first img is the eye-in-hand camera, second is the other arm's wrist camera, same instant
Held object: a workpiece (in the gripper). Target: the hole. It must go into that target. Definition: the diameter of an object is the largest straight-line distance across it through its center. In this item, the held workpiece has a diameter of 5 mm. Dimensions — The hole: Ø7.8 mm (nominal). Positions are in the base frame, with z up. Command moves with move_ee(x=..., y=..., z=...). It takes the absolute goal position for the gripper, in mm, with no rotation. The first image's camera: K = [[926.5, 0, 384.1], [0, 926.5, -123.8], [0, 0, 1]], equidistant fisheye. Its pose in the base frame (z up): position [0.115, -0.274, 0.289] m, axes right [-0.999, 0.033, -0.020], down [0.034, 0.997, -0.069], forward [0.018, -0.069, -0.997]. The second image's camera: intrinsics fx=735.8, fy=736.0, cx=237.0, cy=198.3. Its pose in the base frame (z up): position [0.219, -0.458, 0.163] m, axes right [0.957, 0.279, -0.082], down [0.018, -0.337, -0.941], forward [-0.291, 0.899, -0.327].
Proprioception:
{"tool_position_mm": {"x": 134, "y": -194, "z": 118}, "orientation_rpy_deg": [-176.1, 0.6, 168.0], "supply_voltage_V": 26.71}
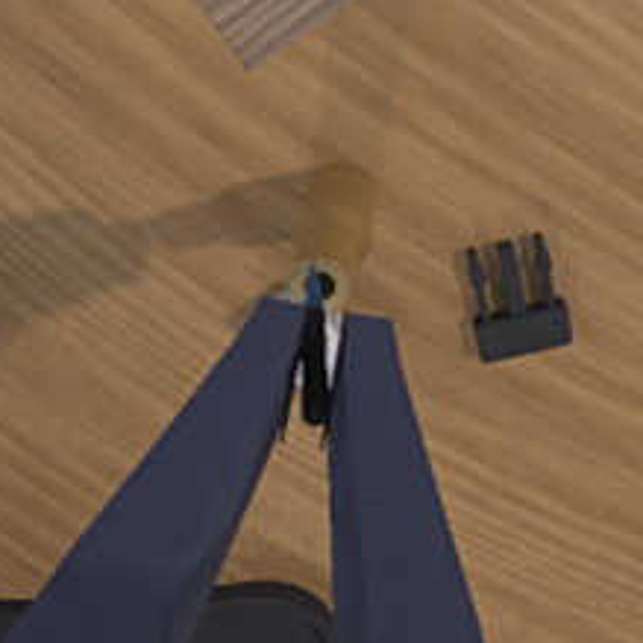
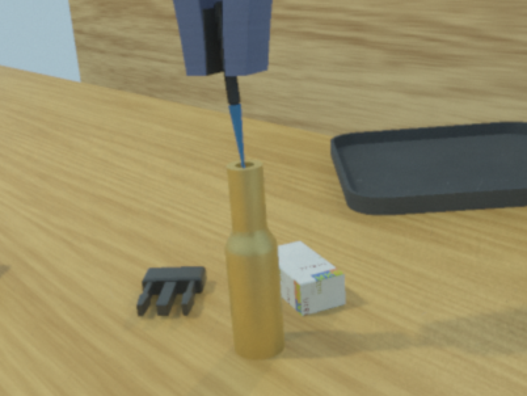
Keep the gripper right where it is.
move_ee(x=134, y=-194, z=118)

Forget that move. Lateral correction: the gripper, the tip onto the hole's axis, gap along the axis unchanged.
move_ee(x=133, y=-189, z=118)
